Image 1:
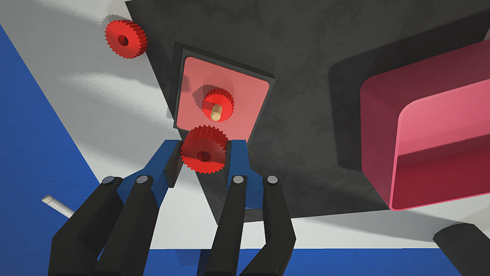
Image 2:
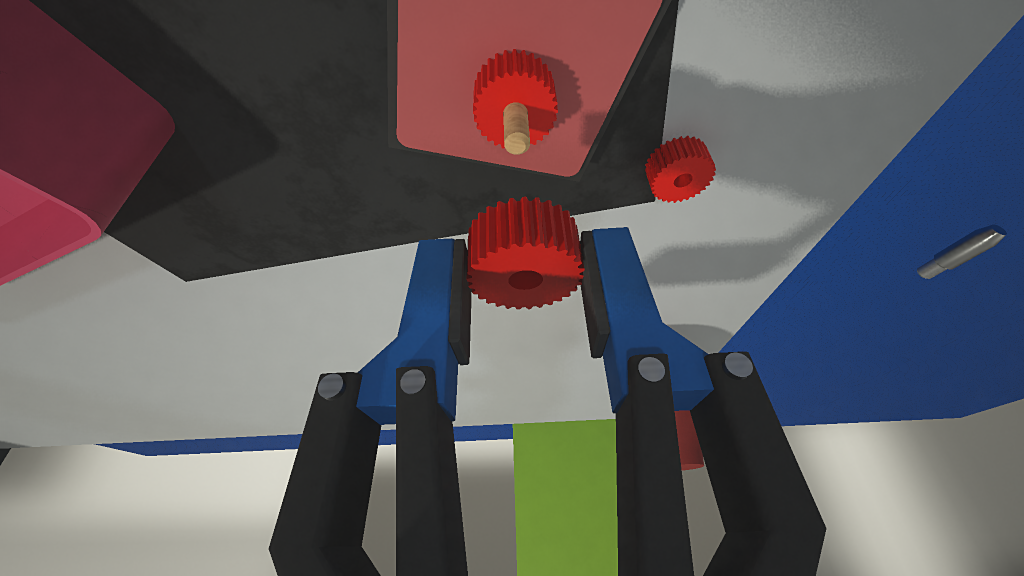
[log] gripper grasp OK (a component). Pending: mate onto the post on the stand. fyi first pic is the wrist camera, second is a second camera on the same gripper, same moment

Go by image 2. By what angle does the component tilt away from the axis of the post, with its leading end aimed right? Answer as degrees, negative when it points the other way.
0
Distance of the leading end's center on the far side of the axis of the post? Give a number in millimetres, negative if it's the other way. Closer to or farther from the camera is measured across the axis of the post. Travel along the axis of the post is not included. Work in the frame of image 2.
0.0
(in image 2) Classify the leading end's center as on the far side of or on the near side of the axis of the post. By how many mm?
0.0 mm
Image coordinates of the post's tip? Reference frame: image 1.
(215, 117)
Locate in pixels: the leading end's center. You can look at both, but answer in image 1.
(207, 143)
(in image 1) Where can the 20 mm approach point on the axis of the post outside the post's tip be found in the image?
(211, 130)
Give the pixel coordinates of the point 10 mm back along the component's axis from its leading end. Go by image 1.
(204, 153)
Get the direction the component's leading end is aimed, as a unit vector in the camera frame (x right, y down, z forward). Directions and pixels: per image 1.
[0.01, -0.55, 0.83]
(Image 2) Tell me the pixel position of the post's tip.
(517, 146)
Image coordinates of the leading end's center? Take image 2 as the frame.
(522, 236)
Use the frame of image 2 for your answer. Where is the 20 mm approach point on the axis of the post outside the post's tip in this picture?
(520, 193)
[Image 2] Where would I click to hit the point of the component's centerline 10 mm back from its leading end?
(524, 268)
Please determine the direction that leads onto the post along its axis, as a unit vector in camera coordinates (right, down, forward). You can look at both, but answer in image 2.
[-0.03, -0.84, 0.55]
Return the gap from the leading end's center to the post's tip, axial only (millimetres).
35.8
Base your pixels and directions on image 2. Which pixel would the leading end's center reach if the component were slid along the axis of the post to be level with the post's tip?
(517, 146)
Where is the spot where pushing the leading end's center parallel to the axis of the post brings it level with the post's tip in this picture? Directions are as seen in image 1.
(215, 117)
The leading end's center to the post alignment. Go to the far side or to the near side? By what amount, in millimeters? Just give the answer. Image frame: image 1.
0.0 mm
